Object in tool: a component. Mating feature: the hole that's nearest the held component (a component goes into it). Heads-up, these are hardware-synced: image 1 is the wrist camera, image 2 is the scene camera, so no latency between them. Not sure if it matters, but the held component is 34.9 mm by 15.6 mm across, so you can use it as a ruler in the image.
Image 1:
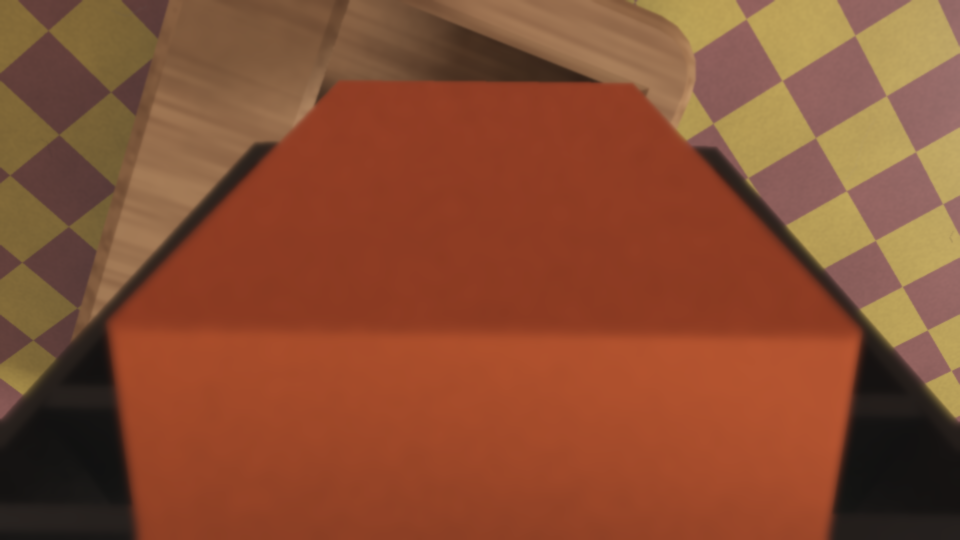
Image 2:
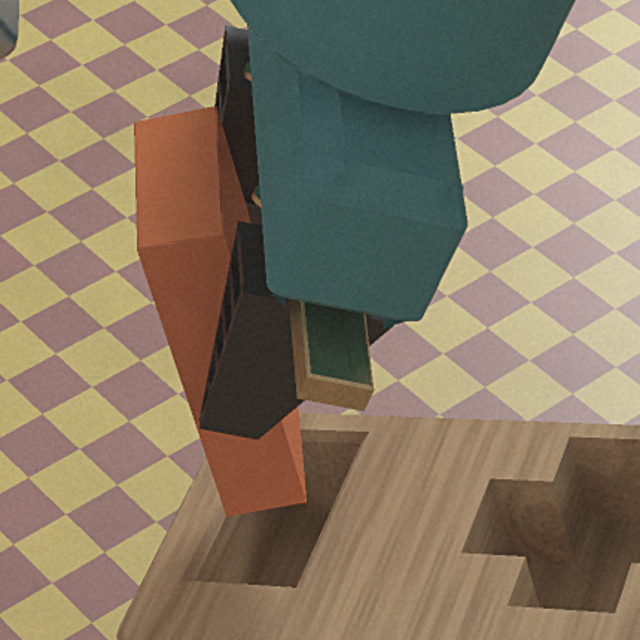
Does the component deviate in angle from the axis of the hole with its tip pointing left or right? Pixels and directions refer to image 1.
right
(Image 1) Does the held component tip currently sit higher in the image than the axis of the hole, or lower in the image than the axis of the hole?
lower
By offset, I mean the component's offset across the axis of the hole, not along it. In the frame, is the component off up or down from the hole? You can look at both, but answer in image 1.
down
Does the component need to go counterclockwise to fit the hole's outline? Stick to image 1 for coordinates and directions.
No
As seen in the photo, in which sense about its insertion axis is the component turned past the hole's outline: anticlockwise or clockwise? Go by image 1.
anticlockwise
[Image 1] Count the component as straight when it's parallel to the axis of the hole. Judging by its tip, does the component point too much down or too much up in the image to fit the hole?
up
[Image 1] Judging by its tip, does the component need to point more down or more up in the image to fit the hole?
down
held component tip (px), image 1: x=485, y=145
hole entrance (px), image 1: x=470, y=116
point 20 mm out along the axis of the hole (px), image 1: x=489, y=142
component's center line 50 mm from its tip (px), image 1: x=483, y=303
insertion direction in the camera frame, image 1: [-0.12, -0.31, 0.94]
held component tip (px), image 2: x=262, y=443
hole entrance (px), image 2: x=277, y=504
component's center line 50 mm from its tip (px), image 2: x=204, y=261
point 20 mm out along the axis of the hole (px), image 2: x=251, y=428
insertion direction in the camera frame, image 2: [0.27, 0.82, 0.51]
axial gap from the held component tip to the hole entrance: 16 mm
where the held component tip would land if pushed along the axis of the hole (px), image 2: x=282, y=503
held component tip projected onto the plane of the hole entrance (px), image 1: x=470, y=124
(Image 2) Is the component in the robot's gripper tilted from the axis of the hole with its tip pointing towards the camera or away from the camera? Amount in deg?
away, 8°
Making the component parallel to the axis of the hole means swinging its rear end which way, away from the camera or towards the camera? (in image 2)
away
